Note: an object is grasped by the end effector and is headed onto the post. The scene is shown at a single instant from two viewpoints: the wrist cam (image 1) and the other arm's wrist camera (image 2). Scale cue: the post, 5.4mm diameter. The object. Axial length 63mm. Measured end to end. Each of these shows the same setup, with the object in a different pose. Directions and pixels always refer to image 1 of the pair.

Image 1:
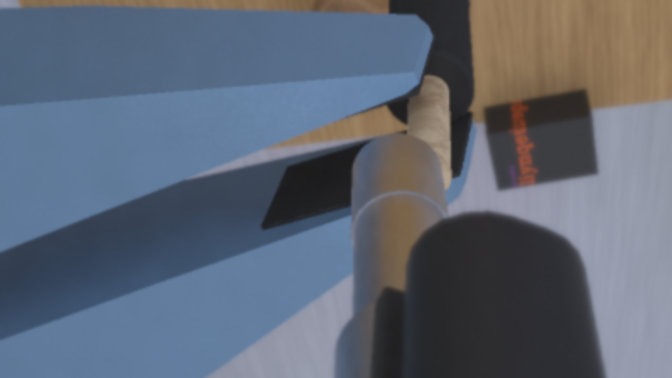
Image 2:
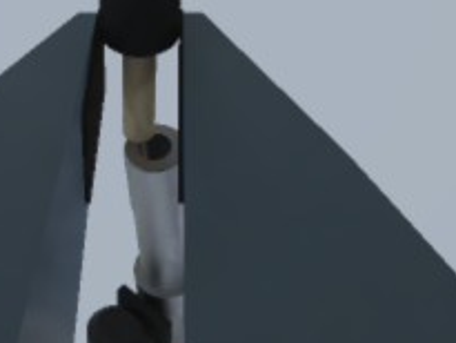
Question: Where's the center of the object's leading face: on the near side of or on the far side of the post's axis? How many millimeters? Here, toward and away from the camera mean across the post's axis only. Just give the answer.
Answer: Near side, 1.2 mm
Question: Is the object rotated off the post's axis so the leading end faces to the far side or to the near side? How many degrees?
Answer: Far side, 7°
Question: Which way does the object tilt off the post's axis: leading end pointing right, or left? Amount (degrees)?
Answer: Left, 3°
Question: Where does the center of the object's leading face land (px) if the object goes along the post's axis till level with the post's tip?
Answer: [397, 169]

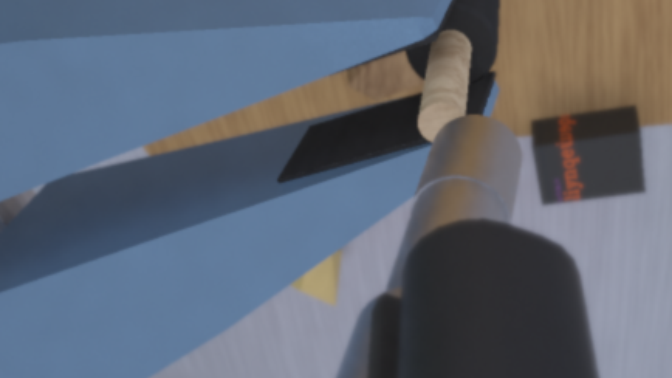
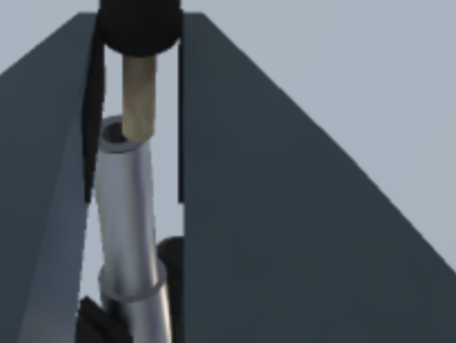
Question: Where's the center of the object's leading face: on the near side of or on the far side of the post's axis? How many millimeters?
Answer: Far side, 1.7 mm
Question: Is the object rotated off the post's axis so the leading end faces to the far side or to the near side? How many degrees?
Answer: Far side, 2°
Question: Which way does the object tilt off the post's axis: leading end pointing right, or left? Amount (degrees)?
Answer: Right, 5°
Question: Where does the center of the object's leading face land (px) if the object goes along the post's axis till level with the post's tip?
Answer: [477, 140]

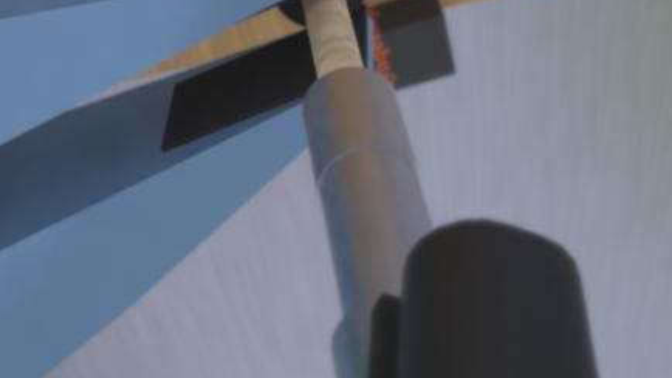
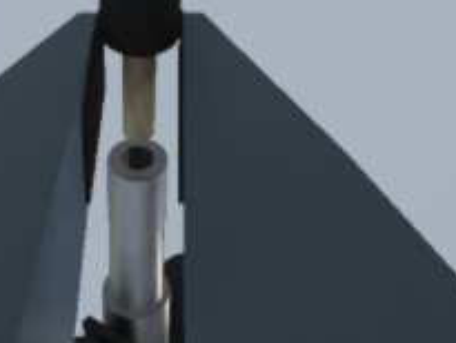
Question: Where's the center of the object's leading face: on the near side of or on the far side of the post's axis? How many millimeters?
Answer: Far side, 0.1 mm
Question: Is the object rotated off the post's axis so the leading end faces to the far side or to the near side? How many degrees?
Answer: 0°
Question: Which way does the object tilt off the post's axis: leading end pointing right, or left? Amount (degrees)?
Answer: 0°
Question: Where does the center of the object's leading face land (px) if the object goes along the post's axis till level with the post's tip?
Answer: [342, 74]

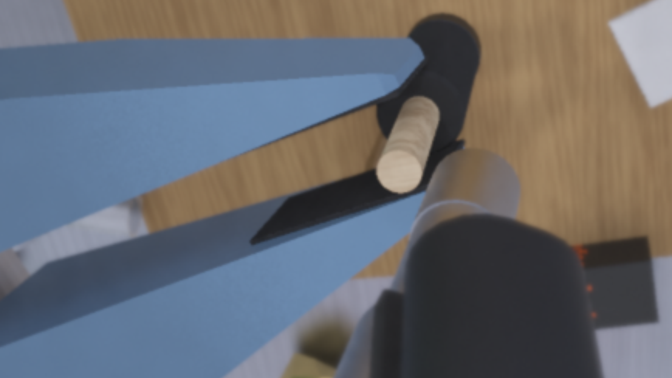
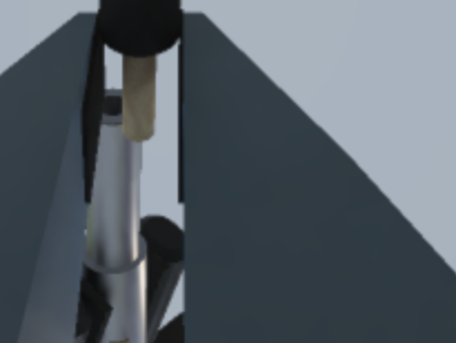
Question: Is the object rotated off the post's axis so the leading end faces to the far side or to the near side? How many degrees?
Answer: Near side, 2°
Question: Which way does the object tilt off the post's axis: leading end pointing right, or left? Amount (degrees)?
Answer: Right, 3°
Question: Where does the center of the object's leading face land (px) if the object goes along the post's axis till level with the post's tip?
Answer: [476, 183]
